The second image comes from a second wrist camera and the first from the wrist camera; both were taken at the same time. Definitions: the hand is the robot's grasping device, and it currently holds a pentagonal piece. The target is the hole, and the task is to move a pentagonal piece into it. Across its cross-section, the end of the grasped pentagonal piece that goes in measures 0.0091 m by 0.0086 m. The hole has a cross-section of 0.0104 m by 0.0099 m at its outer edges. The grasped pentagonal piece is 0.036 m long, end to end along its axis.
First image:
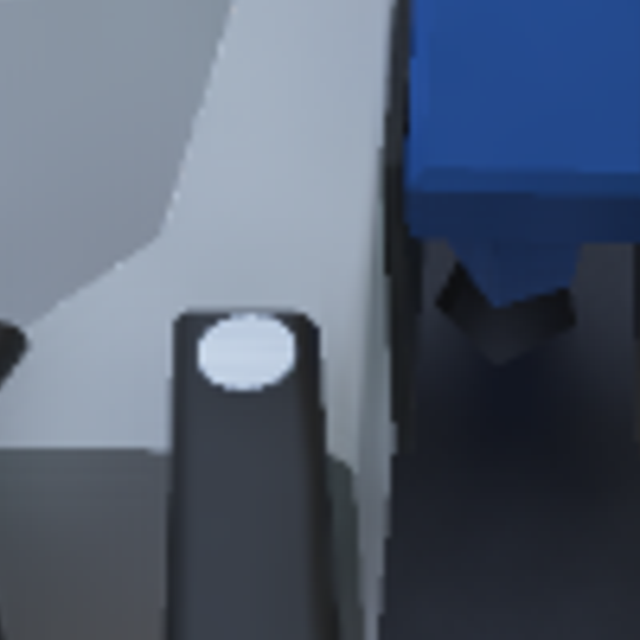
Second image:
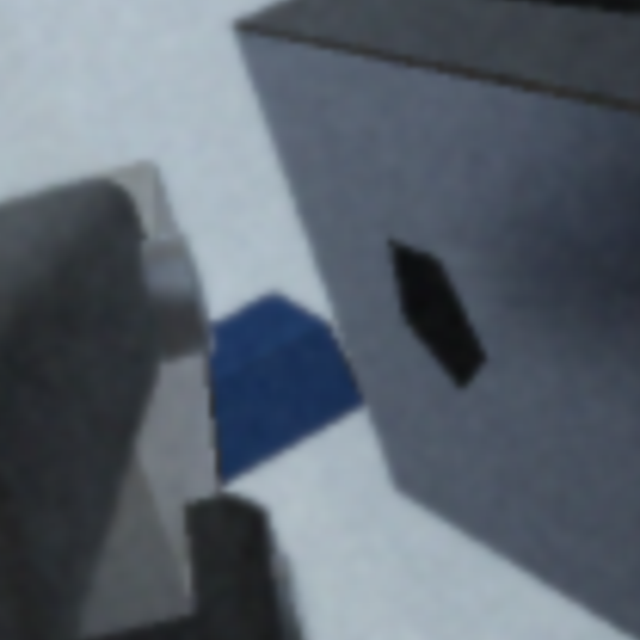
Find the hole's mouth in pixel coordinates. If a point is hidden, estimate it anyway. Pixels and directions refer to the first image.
(508, 293)
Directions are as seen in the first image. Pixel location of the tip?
(516, 246)
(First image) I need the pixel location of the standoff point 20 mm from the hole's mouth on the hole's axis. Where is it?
(511, 188)
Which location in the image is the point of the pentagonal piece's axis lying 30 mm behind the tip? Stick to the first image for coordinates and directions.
(531, 105)
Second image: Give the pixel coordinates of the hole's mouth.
(435, 313)
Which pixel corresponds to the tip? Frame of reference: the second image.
(320, 355)
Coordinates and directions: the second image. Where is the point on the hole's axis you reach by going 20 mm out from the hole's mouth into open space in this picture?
(141, 462)
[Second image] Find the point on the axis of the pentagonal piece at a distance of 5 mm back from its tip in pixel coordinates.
(251, 394)
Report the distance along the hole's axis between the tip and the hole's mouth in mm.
7.3 mm
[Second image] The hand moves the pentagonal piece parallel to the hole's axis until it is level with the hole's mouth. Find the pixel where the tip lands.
(426, 302)
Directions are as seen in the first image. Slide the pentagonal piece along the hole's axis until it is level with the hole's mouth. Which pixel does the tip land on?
(515, 282)
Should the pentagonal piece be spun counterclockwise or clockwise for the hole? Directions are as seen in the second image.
Counterclockwise
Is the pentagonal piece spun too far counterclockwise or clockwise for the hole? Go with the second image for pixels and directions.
Clockwise
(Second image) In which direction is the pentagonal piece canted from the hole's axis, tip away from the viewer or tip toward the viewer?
Away
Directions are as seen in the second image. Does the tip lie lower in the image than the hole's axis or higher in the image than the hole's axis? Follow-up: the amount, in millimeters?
Higher, 0.9 mm
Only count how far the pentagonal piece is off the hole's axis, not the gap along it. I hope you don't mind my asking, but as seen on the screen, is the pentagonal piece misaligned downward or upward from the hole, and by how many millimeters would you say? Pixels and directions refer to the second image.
Upward, 0.9 mm
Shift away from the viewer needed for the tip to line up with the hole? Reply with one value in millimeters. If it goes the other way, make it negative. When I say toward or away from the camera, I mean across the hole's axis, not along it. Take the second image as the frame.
-0.4
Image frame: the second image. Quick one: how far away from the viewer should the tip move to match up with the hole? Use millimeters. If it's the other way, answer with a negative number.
-0.4
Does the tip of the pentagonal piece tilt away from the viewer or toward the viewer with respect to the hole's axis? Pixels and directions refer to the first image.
Away
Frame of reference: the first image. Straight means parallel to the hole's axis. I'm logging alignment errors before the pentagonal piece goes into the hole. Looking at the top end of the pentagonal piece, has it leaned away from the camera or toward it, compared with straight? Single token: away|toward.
toward
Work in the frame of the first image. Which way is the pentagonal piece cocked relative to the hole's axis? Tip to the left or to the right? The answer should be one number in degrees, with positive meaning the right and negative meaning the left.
-1
